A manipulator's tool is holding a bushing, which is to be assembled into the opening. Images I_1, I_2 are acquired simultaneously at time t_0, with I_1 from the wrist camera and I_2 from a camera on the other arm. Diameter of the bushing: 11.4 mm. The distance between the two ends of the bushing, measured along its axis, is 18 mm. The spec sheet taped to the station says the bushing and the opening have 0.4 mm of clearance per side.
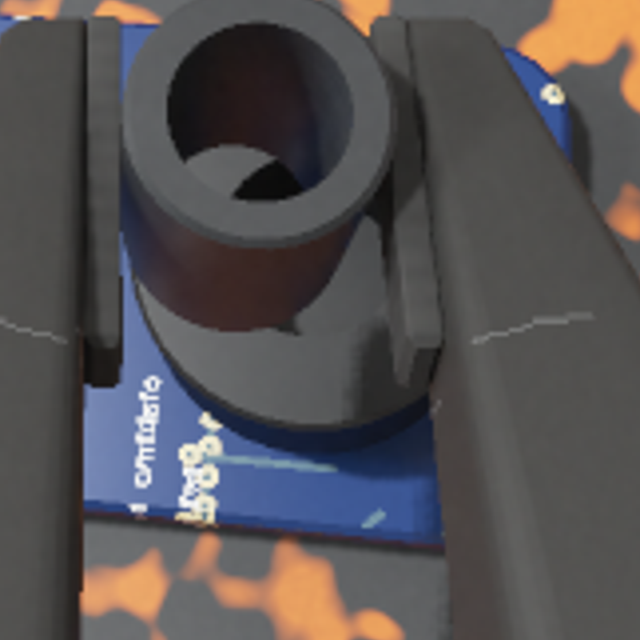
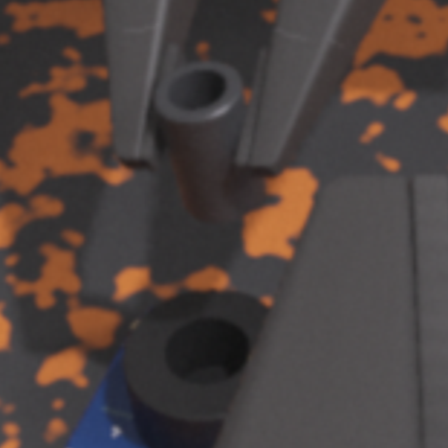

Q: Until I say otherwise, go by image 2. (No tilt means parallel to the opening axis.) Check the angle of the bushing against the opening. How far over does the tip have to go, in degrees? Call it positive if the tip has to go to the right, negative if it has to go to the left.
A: -6°
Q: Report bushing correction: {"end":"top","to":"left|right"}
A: {"end":"top","to":"right"}
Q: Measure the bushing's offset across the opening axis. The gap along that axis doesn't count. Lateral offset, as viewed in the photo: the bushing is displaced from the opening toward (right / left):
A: Right
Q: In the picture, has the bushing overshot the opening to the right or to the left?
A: It has overshot to the right.
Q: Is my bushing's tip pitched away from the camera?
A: No.
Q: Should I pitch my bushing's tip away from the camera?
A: Yes.
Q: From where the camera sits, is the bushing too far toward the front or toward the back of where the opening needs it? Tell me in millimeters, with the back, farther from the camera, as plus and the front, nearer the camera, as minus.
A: +3.5 mm
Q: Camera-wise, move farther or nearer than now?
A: Nearer
